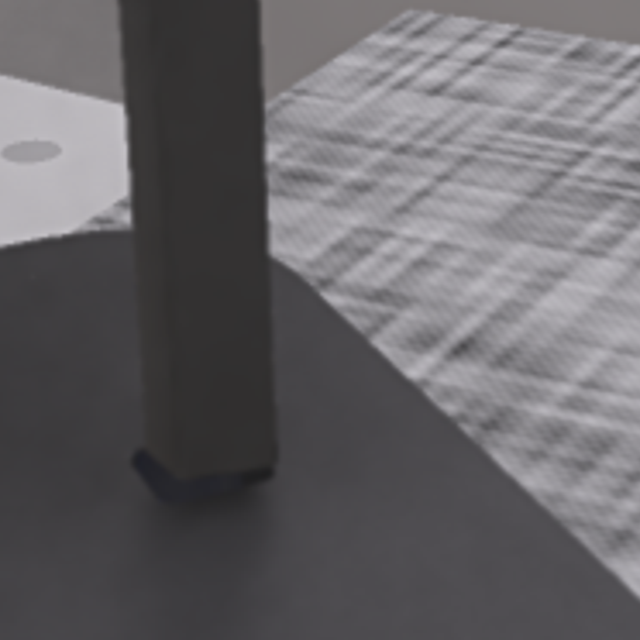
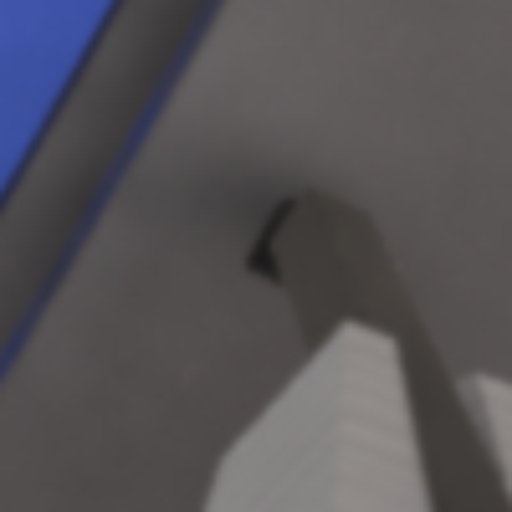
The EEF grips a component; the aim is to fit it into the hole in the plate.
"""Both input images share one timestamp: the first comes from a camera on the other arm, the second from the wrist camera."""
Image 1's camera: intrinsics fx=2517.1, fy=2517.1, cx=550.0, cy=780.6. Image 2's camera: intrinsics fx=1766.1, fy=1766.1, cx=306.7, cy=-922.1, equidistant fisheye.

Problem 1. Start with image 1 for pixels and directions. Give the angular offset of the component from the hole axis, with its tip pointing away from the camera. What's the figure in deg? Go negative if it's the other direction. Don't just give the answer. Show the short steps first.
If it were straight, the component would be seen about 62° from end-on
It's seen about 72° from end-on
Its tail end leans 72 - 62 = 10° away from the camera, so its tip points toward the camera
So: -10
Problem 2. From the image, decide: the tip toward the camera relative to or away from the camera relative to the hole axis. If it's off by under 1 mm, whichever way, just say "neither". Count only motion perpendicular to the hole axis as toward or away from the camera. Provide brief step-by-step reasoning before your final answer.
Image 1: tip at (211, 459), hole at (201, 465)
Image 2: tip at (321, 230), hole at (300, 248)
Let g be the gap along the axis, d the offset away from image 1's camera, and s the offset to the right in image 1
s ≈ 0.8 mm
In image 1 it looks 0.4 mm out along the axis: 0.88 g + 0.48 d = 0.4
In image 2 it looks 2.8 mm across the axis (right is positive): -1.0 d - 0.05 s = 2.8
Solving: g = 2.0 mm, d = -2.8 mm
So: Toward
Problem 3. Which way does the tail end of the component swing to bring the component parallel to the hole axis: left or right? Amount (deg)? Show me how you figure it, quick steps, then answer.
Tip at (211, 459)
30 mm back along its center line: (190, 32)
If it were straight, that would be at (174, 54)
The difference has a component of 18.5 px right
At about 15.16 px/mm, that's 18.5 / 15.16 = 1.2 mm
Its tail end leans asin(1.2 / 30) = 2° that way, so its tip points left
So: 2° left
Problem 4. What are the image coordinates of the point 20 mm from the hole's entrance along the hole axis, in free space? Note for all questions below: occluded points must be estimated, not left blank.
(176, 209)
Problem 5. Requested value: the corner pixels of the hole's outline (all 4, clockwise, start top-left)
(123, 453), (234, 426), (280, 477), (165, 505)
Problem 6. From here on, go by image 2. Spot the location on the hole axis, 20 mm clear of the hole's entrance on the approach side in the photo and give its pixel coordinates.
(367, 313)
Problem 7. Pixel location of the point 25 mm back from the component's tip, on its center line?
(365, 339)
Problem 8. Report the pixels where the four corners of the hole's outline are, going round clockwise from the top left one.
(283, 195), (358, 226), (317, 299), (241, 268)
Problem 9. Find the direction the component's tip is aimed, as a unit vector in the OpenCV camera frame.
[-0.14, 0.23, 0.96]
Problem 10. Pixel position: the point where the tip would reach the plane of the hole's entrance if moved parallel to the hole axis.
(315, 224)
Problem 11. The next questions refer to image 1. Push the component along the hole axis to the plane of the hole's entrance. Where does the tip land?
(214, 482)
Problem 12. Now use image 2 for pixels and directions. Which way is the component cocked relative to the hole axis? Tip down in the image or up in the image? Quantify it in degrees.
5° up
